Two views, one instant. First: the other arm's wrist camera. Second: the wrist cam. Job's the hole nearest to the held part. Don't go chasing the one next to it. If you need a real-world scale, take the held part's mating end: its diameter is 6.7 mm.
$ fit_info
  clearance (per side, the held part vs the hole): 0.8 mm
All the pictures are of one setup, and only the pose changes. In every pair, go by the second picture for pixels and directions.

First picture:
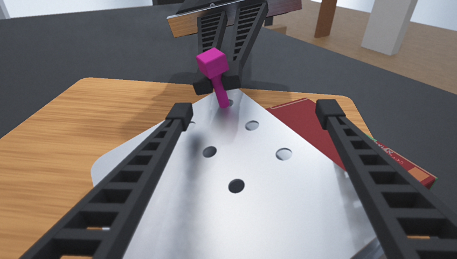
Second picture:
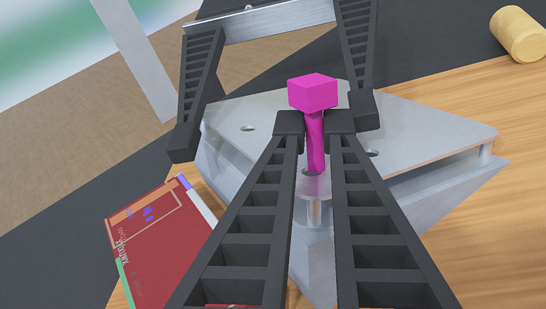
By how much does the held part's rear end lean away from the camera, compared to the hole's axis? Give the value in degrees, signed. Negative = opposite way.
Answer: -1.0

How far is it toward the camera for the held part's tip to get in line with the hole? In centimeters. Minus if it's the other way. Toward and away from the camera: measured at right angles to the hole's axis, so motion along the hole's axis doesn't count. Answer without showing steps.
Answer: 0.12

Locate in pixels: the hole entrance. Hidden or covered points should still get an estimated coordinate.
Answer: (311, 171)

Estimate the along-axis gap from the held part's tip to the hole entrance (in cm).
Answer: 0.03 cm

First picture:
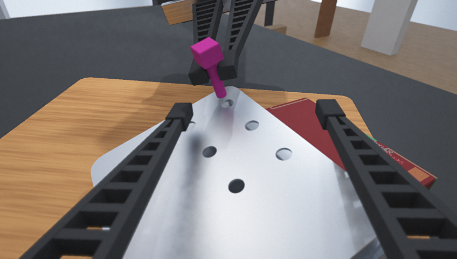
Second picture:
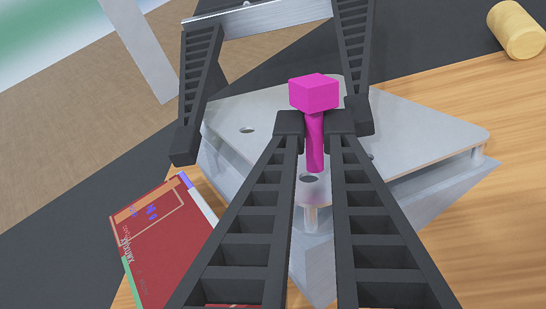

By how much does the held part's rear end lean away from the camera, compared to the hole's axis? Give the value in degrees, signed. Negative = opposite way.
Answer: 1.2

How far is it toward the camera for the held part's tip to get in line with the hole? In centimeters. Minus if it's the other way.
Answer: -0.28

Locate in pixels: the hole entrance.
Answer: (308, 177)

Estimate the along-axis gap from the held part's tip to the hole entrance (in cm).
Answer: 0.53 cm

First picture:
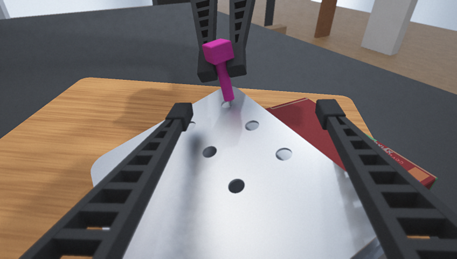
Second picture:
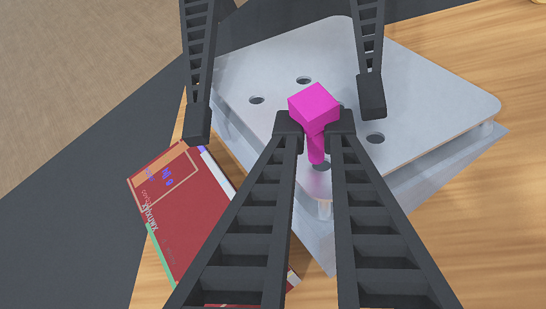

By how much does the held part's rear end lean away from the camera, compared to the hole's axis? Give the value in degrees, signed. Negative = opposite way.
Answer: -13.2

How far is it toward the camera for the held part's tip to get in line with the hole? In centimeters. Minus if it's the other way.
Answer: 0.04

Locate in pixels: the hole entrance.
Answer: (321, 164)

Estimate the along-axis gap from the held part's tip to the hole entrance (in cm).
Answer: 0.35 cm

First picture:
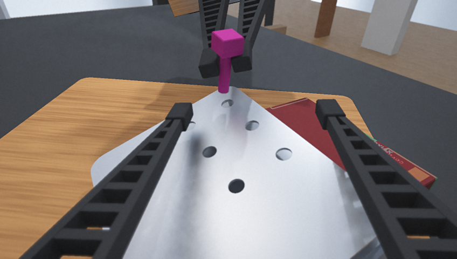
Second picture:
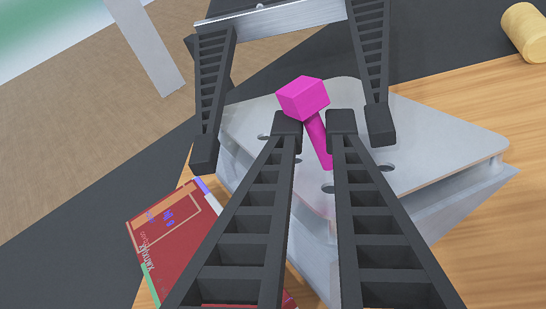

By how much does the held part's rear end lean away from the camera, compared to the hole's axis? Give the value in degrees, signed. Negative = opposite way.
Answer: -3.5

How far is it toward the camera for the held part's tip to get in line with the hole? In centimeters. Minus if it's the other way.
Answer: 0.00

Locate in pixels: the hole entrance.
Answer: (331, 187)

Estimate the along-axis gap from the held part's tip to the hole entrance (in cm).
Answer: 1.04 cm

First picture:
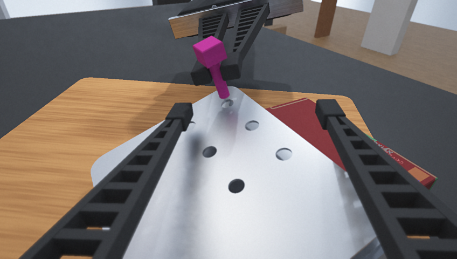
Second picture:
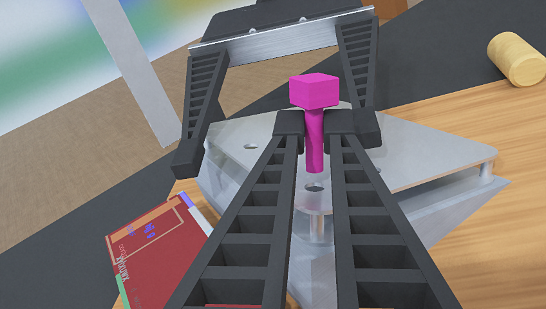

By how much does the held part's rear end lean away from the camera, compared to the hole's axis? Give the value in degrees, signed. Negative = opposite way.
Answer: 0.0

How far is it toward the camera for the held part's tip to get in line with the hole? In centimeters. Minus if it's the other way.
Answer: 0.04

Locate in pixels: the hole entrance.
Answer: (314, 186)

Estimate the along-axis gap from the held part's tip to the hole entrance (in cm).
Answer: 0.69 cm
